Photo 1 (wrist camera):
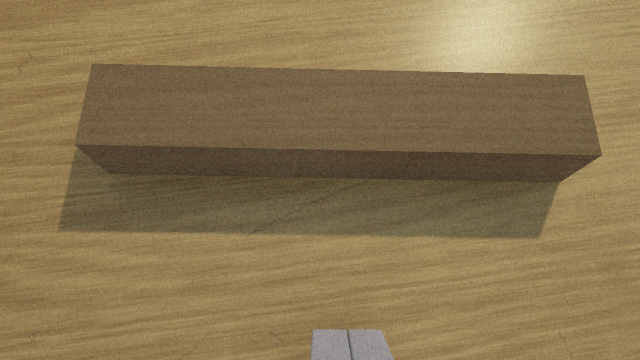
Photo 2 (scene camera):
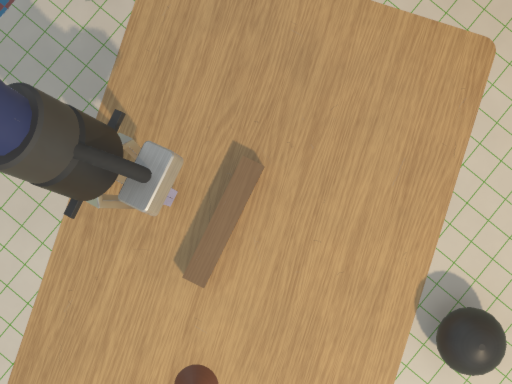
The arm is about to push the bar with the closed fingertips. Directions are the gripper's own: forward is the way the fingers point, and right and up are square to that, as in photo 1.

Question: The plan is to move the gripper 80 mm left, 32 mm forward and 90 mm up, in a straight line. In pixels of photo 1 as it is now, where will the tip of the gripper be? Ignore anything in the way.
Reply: (80, 24)

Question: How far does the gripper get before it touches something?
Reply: About 61 mm

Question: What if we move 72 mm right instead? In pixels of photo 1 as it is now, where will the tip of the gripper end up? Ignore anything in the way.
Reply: (616, 356)
